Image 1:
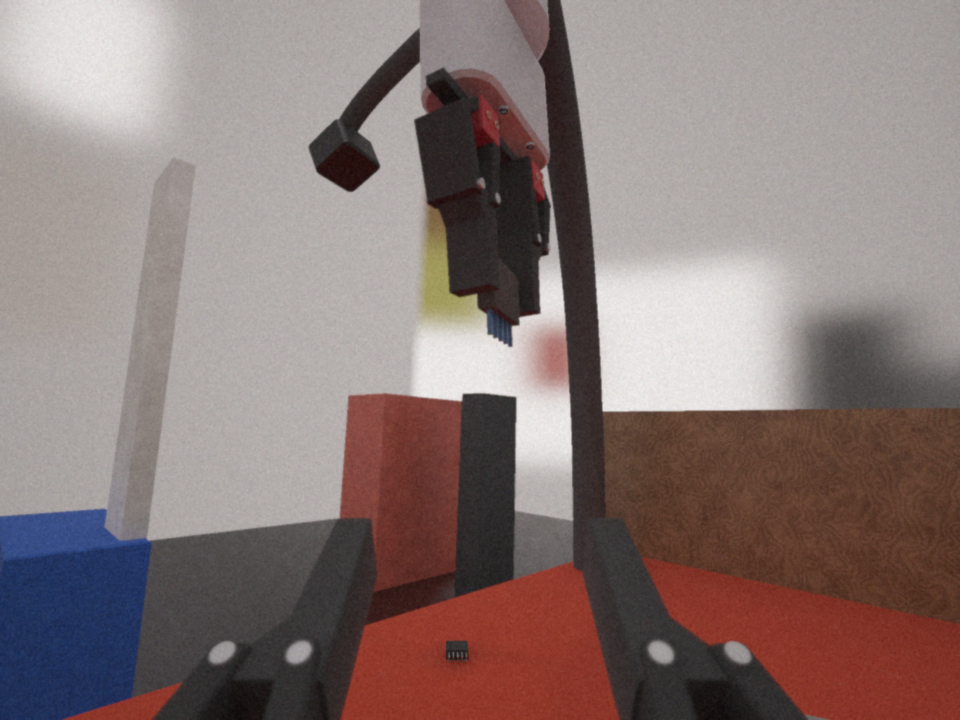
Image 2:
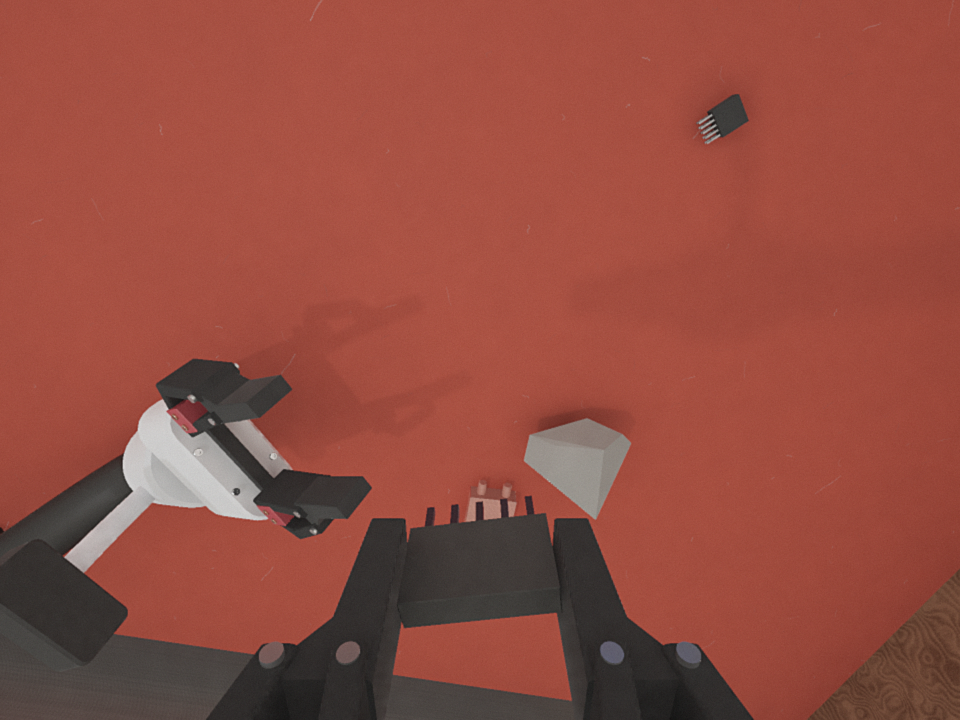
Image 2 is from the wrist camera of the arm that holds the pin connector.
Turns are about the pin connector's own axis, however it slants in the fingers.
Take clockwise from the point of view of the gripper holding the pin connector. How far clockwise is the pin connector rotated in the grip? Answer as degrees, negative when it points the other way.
-8.1
